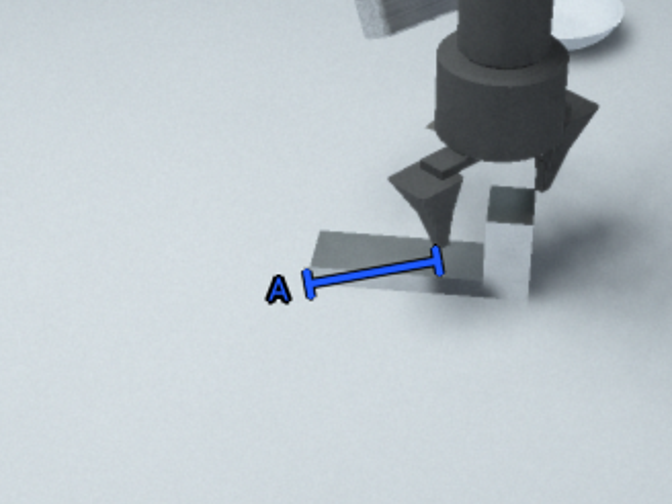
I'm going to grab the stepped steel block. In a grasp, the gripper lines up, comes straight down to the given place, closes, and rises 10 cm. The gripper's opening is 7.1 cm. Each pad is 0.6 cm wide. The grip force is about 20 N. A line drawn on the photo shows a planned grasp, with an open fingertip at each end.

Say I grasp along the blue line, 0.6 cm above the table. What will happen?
A finger hits the stepped steel block on the way in.
